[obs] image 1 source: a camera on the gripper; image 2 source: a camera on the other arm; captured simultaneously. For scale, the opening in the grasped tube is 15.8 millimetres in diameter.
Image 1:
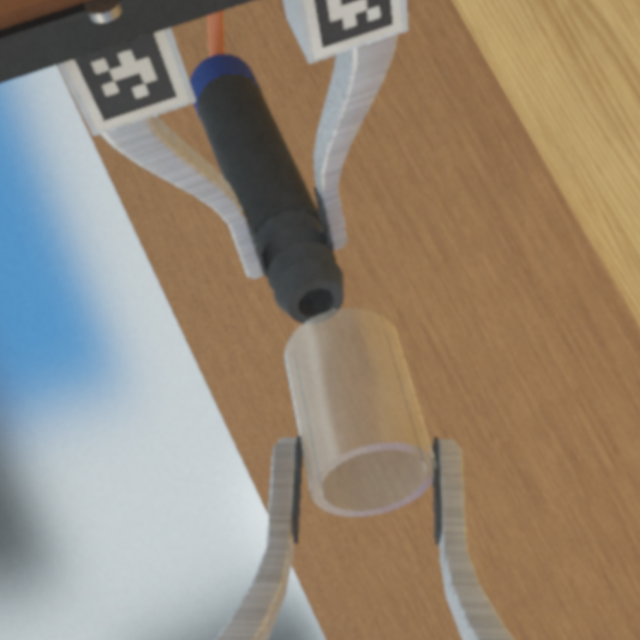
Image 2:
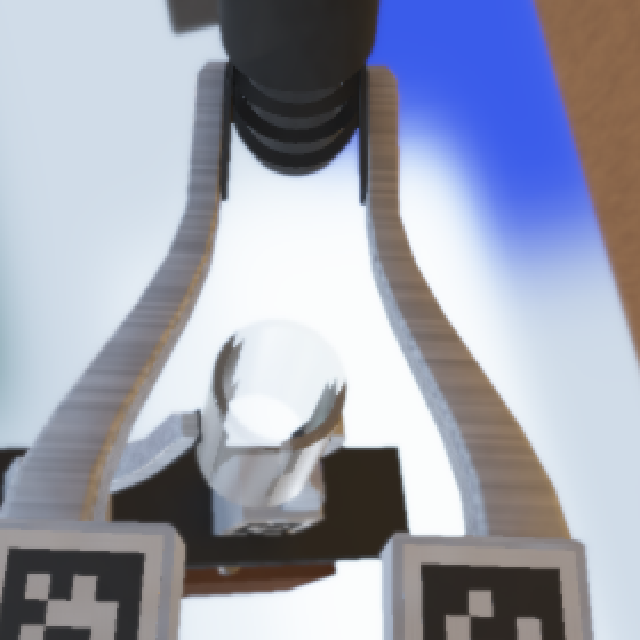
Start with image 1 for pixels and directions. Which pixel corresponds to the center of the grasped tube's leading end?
(341, 348)
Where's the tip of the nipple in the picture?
(316, 302)
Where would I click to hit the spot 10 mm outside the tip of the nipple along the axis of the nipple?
(330, 336)
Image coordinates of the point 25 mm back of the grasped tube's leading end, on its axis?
(371, 471)
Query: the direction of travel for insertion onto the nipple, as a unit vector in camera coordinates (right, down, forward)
[-0.32, -0.76, 0.57]
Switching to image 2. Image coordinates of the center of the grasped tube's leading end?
(280, 381)
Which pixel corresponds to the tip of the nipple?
(295, 135)
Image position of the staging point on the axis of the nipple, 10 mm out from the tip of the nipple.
(293, 177)
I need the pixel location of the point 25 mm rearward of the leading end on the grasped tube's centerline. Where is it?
(258, 441)
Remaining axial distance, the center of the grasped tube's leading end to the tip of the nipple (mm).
31.0 mm
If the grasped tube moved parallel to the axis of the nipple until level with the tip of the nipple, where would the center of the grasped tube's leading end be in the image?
(281, 280)
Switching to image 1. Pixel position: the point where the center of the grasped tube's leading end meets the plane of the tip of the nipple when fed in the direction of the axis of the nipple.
(290, 232)
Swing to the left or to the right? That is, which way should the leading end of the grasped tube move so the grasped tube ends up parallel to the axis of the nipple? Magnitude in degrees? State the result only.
Left, 7.4°
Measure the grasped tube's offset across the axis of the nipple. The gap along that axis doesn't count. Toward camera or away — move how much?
19.8 mm away from the camera.
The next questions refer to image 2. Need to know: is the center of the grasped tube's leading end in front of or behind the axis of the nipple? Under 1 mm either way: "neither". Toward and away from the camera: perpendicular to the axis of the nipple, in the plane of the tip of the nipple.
In front
